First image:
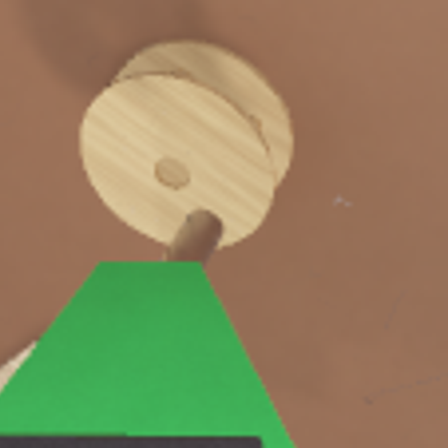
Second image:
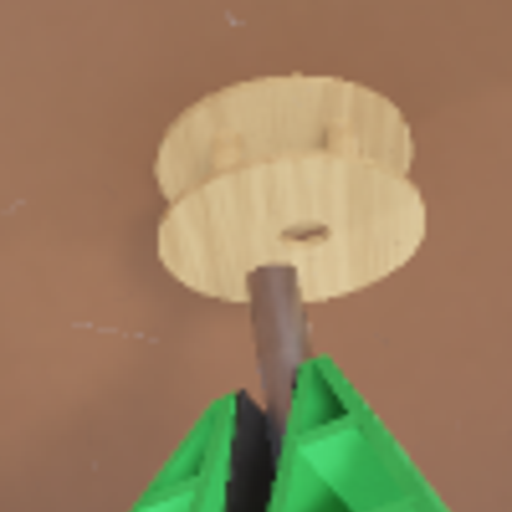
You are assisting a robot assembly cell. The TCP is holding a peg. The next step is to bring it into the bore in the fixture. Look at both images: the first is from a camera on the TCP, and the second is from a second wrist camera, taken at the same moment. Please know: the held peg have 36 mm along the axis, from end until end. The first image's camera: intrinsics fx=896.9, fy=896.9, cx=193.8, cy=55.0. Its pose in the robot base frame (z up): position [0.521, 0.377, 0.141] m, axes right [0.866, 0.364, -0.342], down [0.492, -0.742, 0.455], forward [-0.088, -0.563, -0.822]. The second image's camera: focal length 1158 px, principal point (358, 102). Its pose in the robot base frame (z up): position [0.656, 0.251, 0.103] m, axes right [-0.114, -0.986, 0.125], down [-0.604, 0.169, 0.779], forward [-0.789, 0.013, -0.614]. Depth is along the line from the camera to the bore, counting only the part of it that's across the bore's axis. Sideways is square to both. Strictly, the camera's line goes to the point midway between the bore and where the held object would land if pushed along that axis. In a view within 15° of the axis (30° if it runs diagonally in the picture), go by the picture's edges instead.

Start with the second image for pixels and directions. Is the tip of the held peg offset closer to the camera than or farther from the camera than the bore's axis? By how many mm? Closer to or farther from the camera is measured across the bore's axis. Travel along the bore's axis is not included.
Closer, 10 mm
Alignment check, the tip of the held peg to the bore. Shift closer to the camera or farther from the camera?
Farther
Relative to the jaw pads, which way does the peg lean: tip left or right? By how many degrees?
0.0°
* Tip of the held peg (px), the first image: (205, 224)
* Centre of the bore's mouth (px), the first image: (171, 173)
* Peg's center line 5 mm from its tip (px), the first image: (194, 243)
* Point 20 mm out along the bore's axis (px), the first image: (128, 239)
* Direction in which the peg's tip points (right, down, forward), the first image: [0.39, -0.49, 0.78]
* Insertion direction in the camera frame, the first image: [0.34, -0.46, 0.82]
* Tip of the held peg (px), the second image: (271, 276)
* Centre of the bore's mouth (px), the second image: (304, 235)
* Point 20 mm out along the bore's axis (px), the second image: (319, 363)
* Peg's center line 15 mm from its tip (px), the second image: (290, 382)
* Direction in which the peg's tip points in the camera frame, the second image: [-0.20, -0.78, 0.59]
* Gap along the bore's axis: 12 mm
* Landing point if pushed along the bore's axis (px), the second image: (264, 202)
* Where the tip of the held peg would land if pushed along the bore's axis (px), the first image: (226, 186)
